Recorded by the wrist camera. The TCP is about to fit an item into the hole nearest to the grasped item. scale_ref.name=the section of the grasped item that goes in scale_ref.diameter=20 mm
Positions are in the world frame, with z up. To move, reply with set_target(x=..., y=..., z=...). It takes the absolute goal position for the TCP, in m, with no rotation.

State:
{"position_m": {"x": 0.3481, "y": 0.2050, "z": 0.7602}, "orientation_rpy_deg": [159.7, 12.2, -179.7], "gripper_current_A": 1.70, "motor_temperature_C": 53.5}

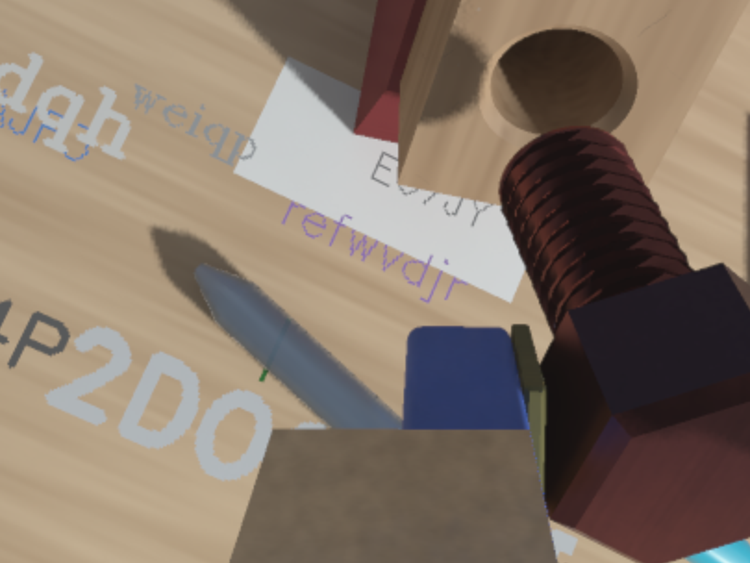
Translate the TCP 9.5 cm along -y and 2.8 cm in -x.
set_target(x=0.3201, y=0.1100, z=0.7602)
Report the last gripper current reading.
1.70 A
